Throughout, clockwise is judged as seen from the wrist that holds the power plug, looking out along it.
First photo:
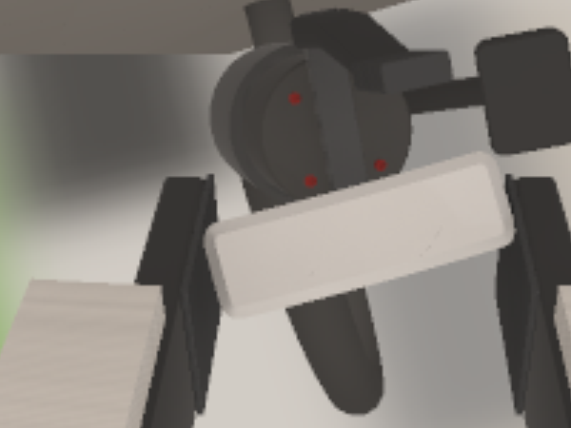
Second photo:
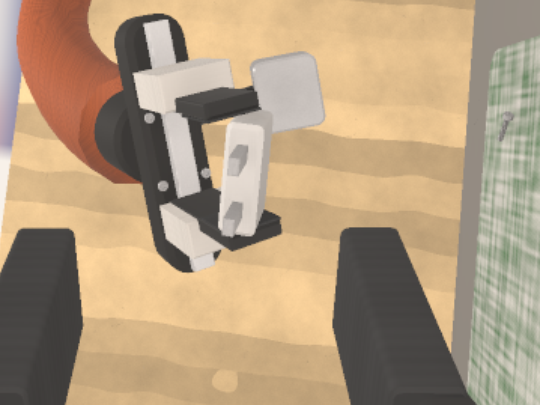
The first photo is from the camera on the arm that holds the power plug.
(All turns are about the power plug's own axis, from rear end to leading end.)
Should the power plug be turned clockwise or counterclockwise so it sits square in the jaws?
clockwise
